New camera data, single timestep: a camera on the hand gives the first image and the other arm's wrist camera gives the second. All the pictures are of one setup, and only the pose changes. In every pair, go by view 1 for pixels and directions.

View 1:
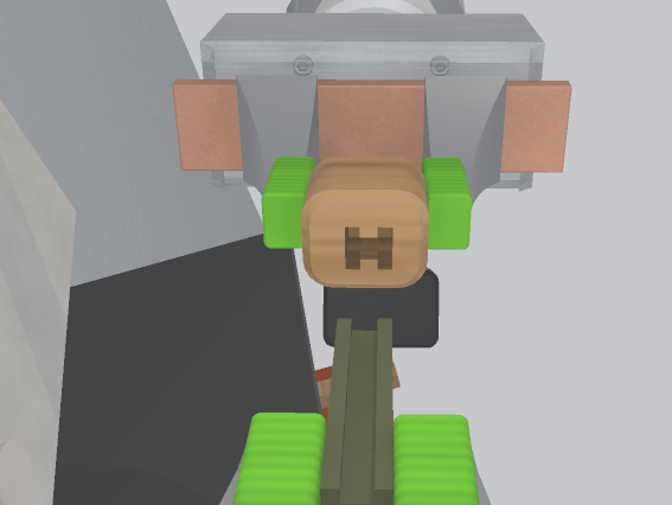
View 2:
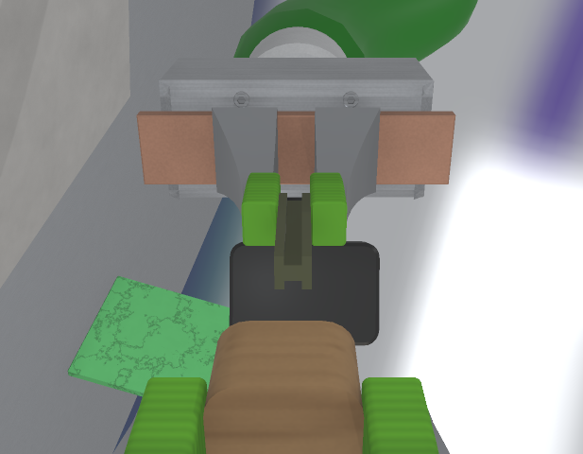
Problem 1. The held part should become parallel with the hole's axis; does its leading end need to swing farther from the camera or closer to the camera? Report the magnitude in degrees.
0.0 degrees
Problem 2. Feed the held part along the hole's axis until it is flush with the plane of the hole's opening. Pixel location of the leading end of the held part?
(368, 248)

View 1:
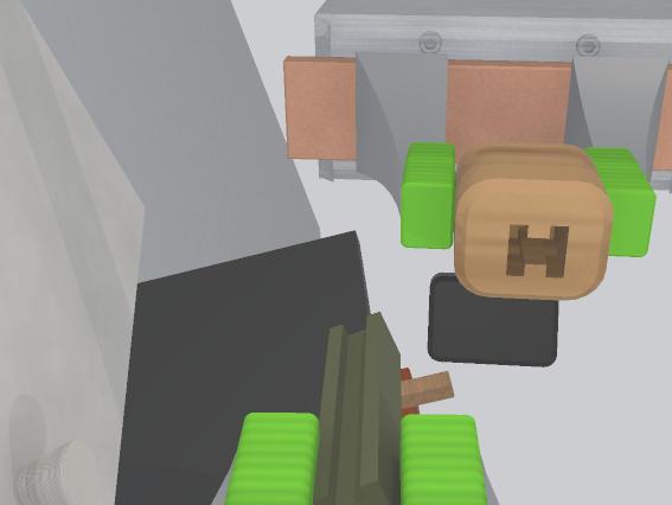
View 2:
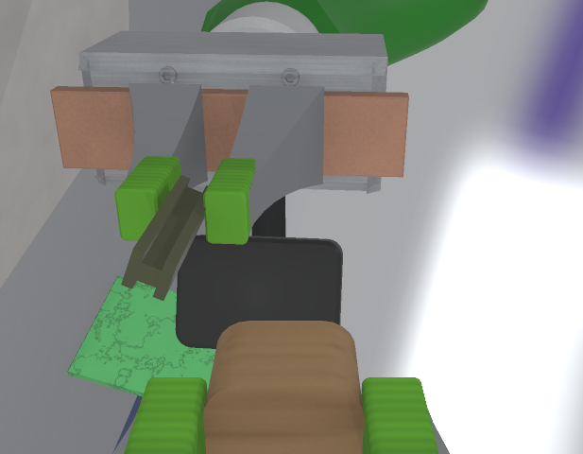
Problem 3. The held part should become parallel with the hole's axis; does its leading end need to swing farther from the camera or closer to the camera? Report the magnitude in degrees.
farther, 0.6 degrees
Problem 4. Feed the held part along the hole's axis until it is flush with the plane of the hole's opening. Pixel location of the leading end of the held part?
(370, 310)

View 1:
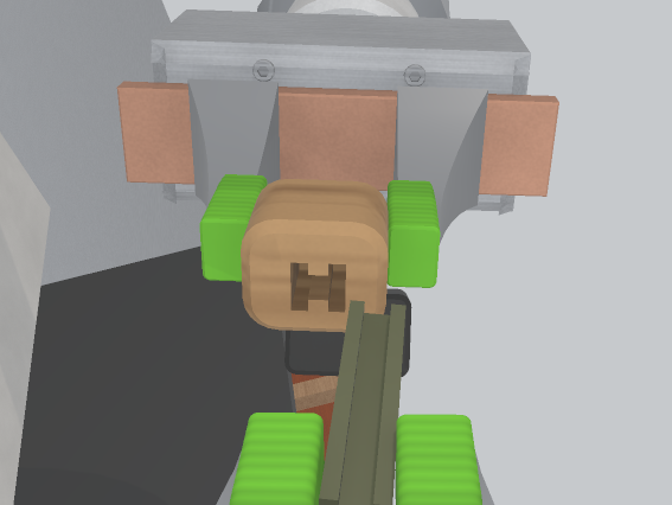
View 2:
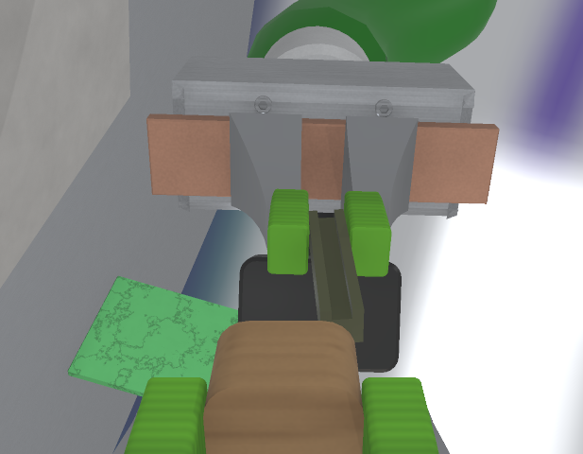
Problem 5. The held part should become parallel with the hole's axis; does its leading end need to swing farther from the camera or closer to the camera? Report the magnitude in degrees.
farther, 7.9 degrees
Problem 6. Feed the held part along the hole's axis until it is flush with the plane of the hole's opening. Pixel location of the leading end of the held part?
(377, 290)

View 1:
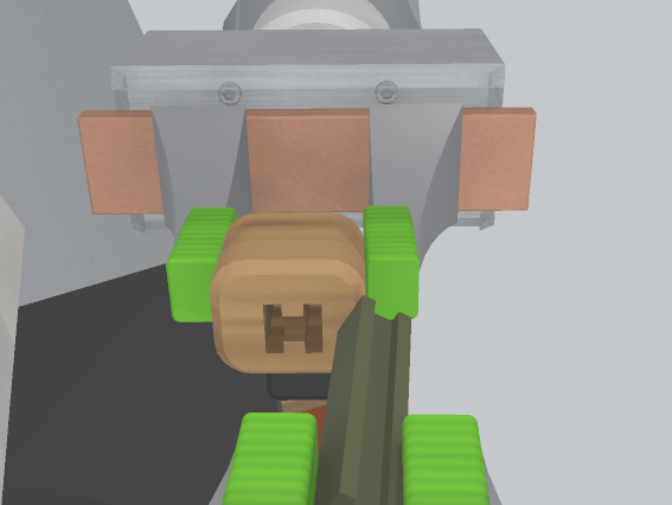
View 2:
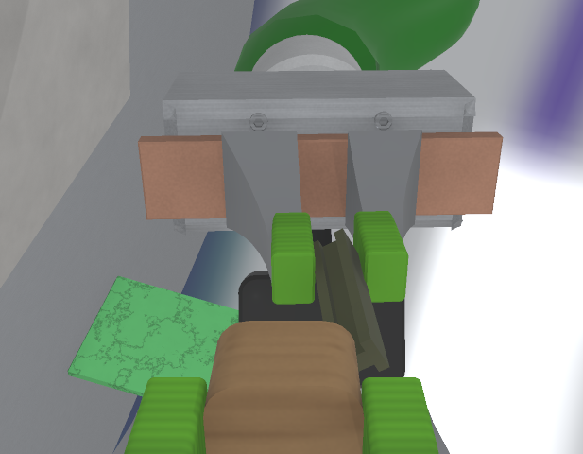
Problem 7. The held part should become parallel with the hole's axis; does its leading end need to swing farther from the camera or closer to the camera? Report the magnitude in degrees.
farther, 7.7 degrees
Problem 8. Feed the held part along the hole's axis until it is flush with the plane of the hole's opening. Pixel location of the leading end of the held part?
(373, 317)

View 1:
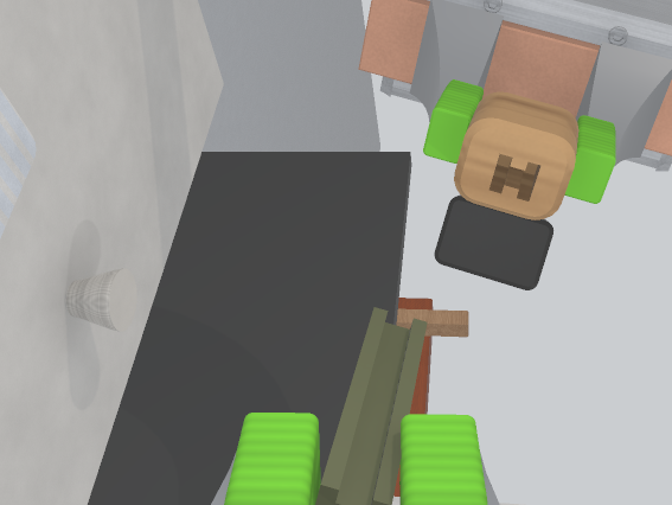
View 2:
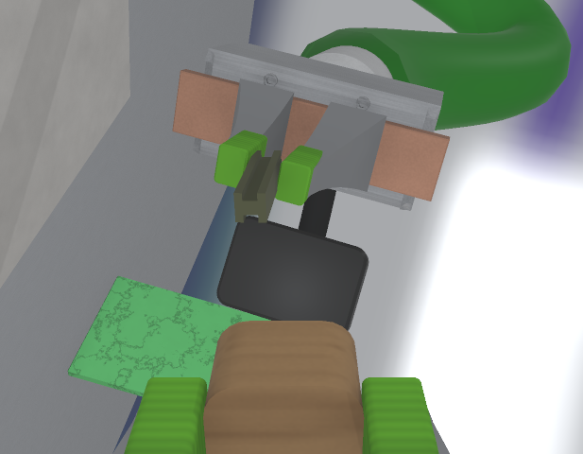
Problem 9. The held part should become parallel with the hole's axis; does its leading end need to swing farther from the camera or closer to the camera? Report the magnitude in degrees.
closer, 1.1 degrees
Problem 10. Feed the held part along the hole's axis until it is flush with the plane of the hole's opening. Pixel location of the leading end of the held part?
(460, 171)
